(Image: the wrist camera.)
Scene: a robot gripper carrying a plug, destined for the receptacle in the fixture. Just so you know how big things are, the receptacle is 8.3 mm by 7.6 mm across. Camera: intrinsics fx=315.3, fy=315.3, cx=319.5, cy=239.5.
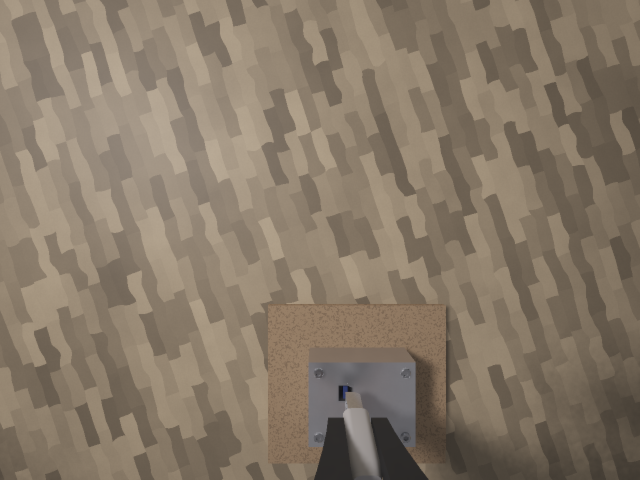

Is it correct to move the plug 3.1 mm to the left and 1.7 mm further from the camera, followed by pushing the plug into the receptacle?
Not yet. Swing the plug's tail end 12° nearer to the camera, pivoting on its tip. Then make that move, and push it straight in.
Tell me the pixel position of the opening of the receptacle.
(345, 393)
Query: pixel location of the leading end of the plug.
(352, 398)
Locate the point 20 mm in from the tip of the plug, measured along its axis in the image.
(358, 430)
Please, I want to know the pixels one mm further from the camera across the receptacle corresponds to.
1.9
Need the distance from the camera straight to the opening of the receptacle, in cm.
18.7 cm
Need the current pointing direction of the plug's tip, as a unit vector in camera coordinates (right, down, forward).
[-0.02, -0.21, 0.98]
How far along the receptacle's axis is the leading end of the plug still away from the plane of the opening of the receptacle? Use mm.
10.2 mm
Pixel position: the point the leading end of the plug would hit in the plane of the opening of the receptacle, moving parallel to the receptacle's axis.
(350, 388)
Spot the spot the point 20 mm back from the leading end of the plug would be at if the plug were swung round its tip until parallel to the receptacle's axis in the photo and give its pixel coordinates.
(357, 422)
